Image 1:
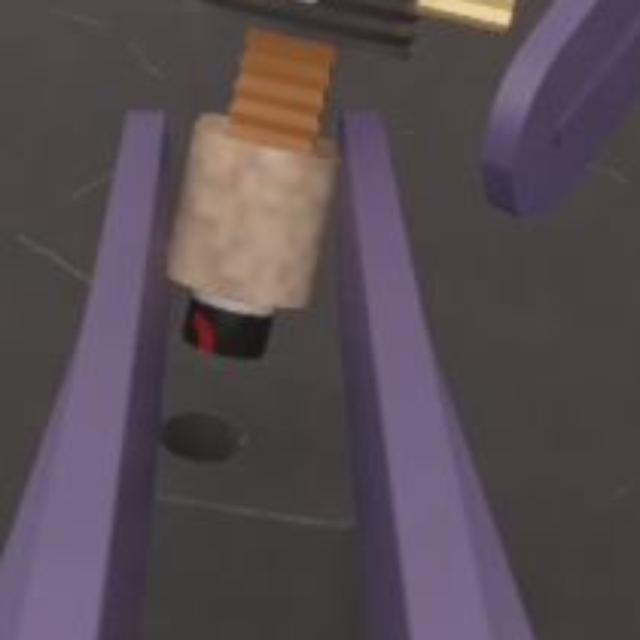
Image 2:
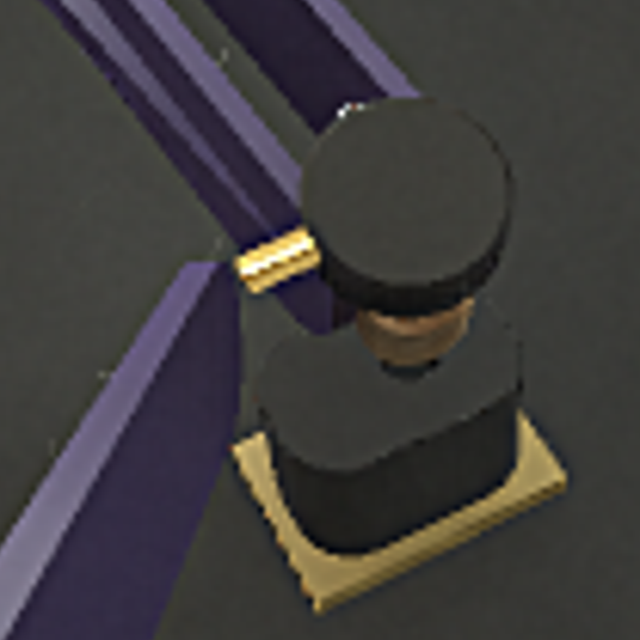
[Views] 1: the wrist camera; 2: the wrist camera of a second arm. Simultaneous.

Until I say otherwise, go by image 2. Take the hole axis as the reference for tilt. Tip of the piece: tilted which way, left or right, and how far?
3° to the left

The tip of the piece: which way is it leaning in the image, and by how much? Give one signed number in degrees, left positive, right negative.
3°

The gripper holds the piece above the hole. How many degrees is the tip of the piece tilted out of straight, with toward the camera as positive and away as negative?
-19°

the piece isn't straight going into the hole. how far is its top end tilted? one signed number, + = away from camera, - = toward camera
-19°

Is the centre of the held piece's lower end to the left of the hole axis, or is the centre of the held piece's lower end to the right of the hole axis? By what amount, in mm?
1.5 mm left

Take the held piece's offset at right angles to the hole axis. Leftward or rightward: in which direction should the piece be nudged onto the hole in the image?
Rightward

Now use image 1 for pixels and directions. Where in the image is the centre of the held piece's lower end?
[222, 346]

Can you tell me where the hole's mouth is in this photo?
[201, 436]

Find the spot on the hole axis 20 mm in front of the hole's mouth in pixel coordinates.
[221, 274]

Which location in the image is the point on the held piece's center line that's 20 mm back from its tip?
[265, 160]

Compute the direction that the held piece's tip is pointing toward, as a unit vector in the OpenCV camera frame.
[-0.22, 0.97, 0.11]

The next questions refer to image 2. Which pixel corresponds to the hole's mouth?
[409, 354]

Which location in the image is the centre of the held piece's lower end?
[395, 303]

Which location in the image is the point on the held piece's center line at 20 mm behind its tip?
[400, 258]

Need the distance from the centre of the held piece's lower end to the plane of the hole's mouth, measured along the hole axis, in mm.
12.2

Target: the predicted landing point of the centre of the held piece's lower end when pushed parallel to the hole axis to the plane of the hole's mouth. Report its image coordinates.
[399, 351]

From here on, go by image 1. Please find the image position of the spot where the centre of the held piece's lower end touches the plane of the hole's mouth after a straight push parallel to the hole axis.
[210, 443]
